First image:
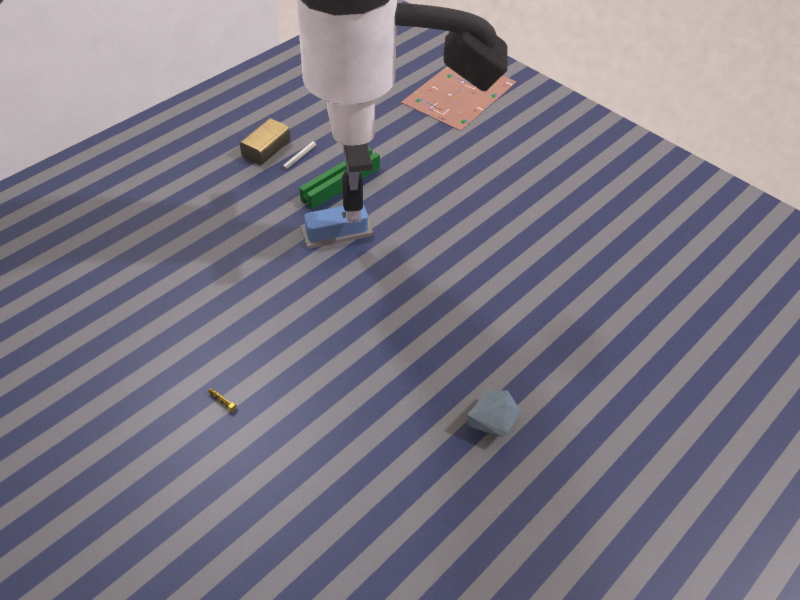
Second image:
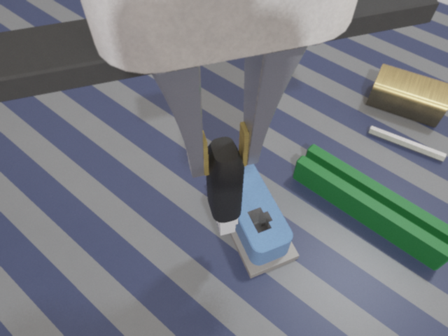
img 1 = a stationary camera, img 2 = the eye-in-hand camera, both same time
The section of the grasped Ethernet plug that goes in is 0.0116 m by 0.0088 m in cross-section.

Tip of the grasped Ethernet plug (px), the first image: (353, 219)
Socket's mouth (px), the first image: (349, 213)
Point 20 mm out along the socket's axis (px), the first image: (348, 196)
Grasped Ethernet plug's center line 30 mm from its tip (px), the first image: (352, 192)
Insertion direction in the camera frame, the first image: [-0.03, 0.65, 0.76]
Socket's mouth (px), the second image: (259, 219)
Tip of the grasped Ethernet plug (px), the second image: (224, 222)
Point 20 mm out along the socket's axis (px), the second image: (262, 198)
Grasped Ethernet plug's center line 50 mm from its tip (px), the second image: (224, 153)
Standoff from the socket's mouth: 9.4 mm
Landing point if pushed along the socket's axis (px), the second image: (224, 231)
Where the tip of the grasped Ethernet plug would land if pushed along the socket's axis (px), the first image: (353, 228)

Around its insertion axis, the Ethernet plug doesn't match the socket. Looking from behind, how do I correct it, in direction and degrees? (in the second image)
Counter-clockwise by 7°

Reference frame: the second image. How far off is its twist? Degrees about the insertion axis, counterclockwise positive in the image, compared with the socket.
-7

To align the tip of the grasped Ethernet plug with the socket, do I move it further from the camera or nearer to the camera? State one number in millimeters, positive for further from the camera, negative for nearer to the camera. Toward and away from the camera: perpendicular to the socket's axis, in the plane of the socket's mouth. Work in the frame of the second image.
7.7

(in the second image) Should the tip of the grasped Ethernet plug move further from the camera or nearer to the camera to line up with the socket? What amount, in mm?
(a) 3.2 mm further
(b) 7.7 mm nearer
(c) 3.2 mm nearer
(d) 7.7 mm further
d

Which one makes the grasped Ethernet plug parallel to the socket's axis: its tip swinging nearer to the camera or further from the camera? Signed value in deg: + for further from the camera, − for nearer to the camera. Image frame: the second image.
0
